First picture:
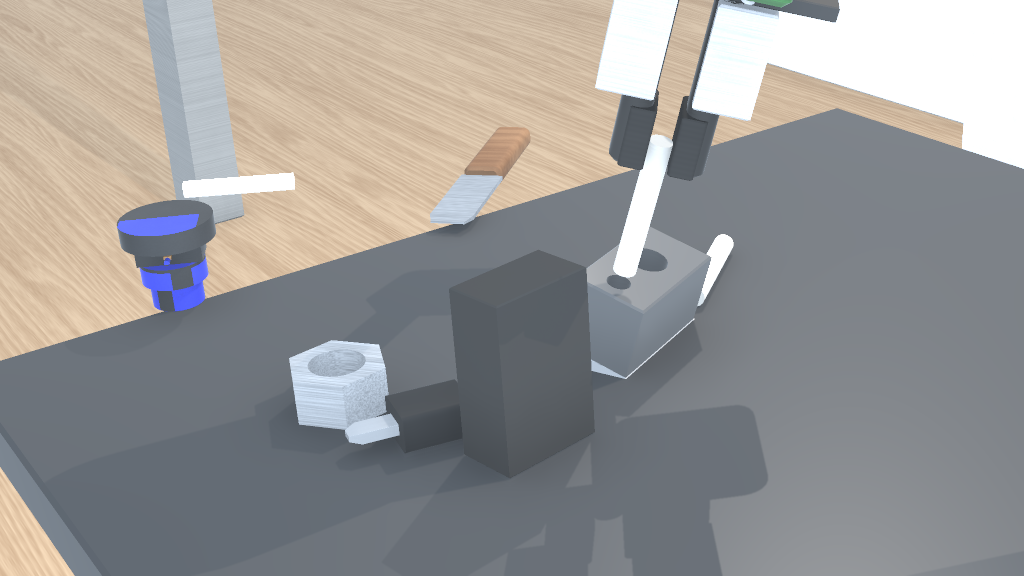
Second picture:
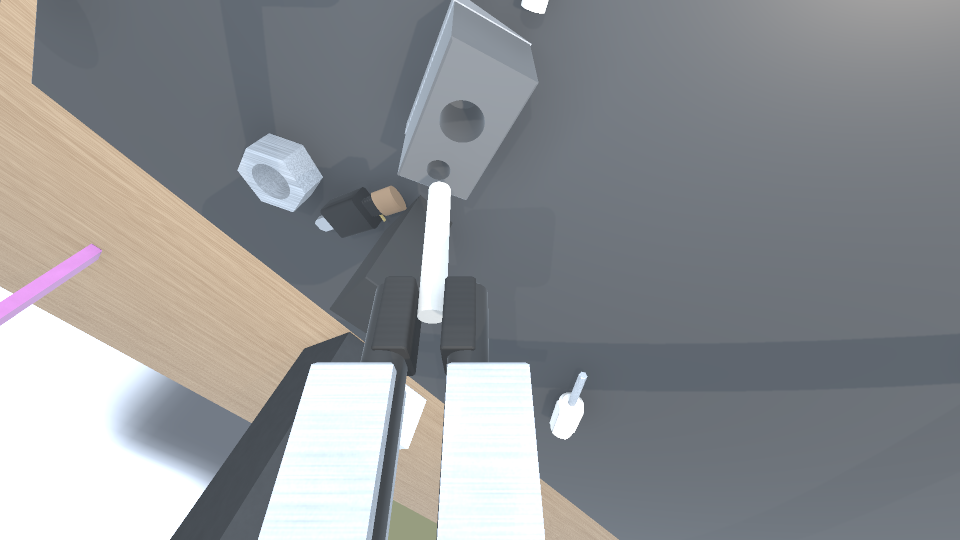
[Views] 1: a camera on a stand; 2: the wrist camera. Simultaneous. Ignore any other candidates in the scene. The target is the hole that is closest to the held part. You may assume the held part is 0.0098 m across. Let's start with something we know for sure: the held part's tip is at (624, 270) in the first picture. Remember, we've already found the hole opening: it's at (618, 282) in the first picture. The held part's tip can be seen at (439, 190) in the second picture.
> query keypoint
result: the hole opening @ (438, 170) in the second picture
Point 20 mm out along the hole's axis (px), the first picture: (629, 243)
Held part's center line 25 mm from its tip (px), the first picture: (638, 221)
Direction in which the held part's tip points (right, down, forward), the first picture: [-0.19, 0.80, 0.57]
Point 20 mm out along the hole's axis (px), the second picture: (435, 200)
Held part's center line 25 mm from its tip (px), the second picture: (437, 232)
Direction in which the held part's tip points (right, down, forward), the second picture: [-0.02, -0.81, 0.59]
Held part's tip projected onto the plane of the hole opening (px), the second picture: (441, 177)
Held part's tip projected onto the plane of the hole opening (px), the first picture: (619, 287)
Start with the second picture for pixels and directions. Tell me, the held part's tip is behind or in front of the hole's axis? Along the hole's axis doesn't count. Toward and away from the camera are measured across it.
Behind
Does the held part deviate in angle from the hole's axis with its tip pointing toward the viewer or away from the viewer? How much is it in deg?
1.1° toward
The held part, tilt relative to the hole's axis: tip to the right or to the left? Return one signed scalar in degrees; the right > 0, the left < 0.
-1.0
